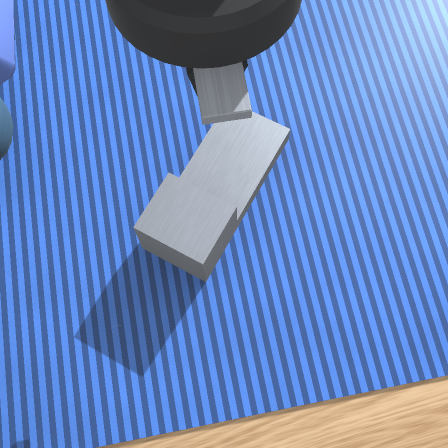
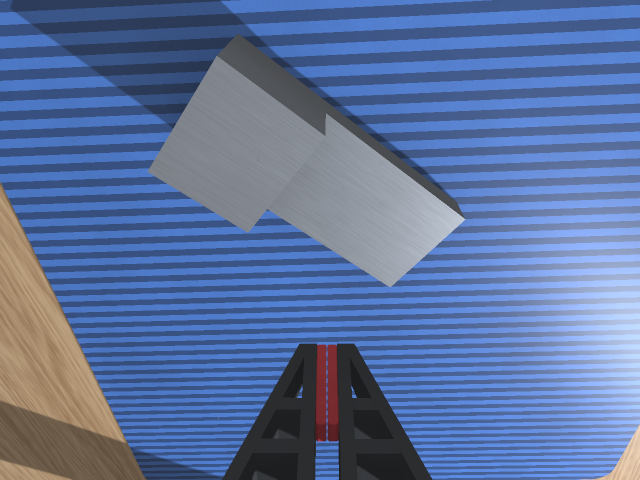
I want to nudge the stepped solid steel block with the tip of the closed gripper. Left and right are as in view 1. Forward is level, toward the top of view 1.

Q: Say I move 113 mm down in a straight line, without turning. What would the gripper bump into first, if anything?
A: The stepped solid steel block
